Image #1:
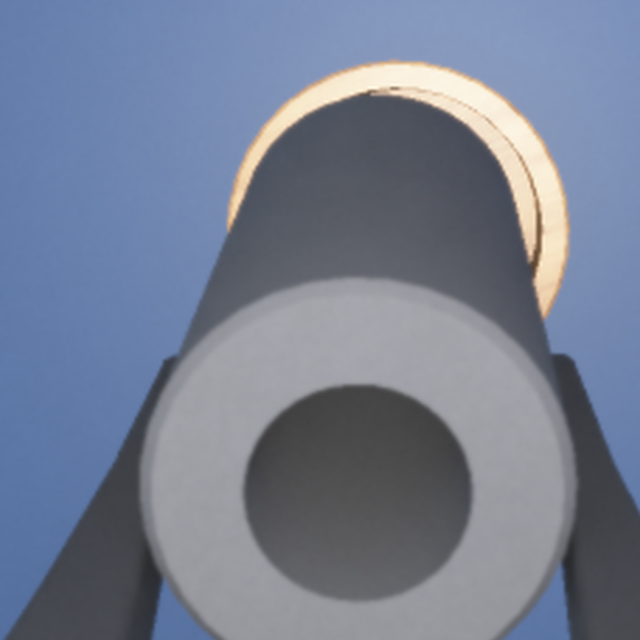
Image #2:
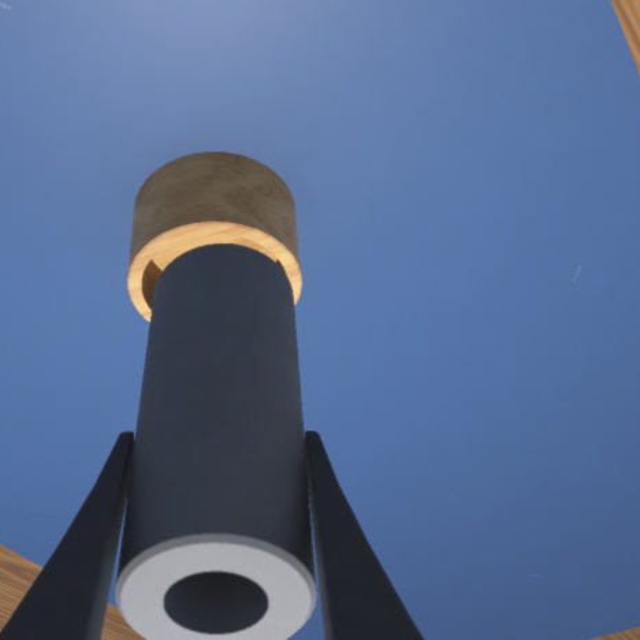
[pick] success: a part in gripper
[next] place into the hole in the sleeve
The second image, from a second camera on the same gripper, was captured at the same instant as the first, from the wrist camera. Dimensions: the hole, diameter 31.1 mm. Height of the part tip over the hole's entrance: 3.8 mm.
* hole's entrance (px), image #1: [397, 232]
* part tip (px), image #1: [379, 231]
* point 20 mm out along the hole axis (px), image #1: [391, 244]
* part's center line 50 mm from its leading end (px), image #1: [367, 383]
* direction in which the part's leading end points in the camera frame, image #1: [-0.01, -0.18, 0.98]
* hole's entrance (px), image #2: [215, 287]
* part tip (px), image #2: [223, 302]
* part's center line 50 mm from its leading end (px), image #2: [219, 483]
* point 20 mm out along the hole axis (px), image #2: [215, 361]
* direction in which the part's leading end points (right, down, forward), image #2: [-0.01, -0.61, 0.79]
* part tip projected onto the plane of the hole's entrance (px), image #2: [223, 288]
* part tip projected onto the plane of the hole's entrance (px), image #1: [380, 229]
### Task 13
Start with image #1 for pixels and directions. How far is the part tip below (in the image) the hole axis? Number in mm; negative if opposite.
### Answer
-0.3
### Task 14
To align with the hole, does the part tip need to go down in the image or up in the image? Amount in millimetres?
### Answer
down, 0.3 mm
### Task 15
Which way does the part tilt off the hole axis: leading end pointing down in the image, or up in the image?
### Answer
up
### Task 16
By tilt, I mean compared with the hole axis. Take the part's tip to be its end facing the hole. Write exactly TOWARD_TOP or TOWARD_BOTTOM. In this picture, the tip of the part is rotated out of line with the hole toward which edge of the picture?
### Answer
TOWARD_TOP
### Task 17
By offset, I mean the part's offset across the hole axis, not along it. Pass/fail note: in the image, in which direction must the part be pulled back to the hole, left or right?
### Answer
Right
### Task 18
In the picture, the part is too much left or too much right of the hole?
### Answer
Too much left
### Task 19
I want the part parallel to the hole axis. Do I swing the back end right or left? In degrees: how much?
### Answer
left, 1°
